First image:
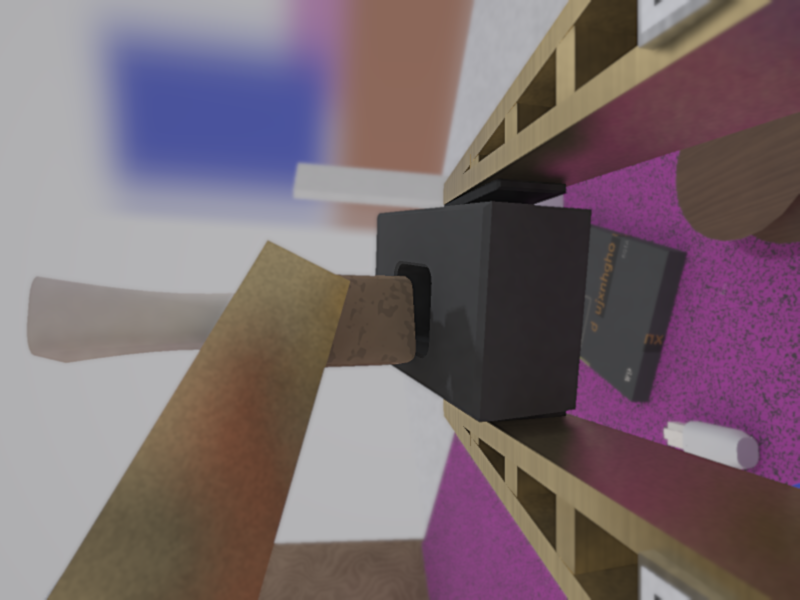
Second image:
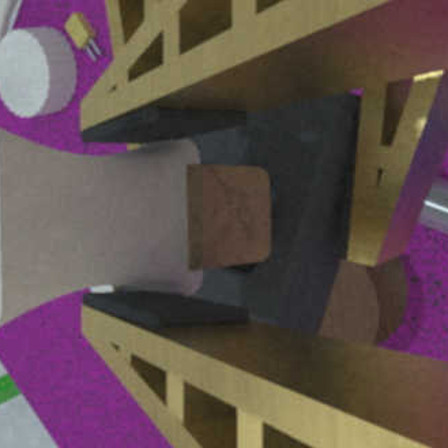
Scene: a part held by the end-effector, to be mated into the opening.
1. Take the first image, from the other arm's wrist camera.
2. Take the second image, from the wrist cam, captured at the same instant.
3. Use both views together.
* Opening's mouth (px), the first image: (410, 307)
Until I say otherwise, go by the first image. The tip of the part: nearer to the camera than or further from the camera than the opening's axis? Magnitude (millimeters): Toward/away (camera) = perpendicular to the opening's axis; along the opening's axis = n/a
Nearer, 1.0 mm
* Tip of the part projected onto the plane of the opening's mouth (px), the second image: (238, 214)
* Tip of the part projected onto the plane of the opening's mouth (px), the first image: (412, 322)
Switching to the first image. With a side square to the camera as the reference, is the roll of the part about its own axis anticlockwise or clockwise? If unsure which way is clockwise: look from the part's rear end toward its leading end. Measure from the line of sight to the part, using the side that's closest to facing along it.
Anticlockwise
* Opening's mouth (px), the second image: (222, 217)
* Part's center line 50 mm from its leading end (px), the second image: (7, 224)
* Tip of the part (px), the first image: (398, 322)
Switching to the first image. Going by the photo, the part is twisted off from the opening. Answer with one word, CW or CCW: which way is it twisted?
CCW
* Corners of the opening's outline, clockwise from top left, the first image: (395, 262), (431, 267), (427, 358), (392, 340)
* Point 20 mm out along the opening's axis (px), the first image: (308, 309)
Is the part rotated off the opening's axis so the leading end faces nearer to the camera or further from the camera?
Nearer
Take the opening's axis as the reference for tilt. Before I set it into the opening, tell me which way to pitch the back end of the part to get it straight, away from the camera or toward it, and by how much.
Toward the camera by 2°
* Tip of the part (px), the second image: (229, 214)
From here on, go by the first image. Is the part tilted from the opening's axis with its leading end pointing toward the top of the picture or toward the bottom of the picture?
Down
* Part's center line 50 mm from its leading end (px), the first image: (97, 323)
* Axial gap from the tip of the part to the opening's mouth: 2.9 mm
